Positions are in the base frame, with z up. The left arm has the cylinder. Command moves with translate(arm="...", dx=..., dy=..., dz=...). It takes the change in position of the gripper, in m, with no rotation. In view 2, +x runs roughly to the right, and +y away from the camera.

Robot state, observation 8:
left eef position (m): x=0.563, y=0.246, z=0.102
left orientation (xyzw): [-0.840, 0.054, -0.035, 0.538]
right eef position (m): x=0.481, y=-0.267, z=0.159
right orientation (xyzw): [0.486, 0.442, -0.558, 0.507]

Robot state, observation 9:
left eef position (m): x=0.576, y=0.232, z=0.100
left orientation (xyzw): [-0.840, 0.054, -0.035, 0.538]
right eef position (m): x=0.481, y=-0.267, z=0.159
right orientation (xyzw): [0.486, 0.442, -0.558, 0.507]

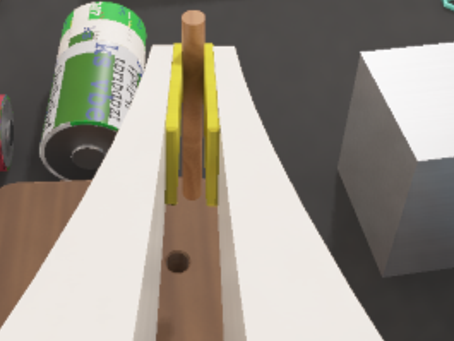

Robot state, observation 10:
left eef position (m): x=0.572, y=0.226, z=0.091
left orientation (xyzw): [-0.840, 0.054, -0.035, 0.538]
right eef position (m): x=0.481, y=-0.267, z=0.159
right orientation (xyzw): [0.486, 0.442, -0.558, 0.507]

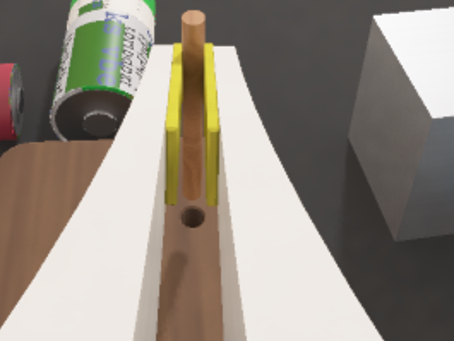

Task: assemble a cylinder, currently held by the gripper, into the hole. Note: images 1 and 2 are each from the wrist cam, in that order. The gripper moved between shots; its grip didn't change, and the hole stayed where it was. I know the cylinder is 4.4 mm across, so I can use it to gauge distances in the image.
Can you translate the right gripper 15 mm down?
translate(arm="right", dx=0.000, dy=0.000, dz=-0.015)
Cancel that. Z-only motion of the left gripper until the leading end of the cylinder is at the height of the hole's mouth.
translate(arm="left", dx=0.000, dy=0.000, dz=-0.009)
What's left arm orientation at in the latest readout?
[-0.840, 0.054, -0.035, 0.538]
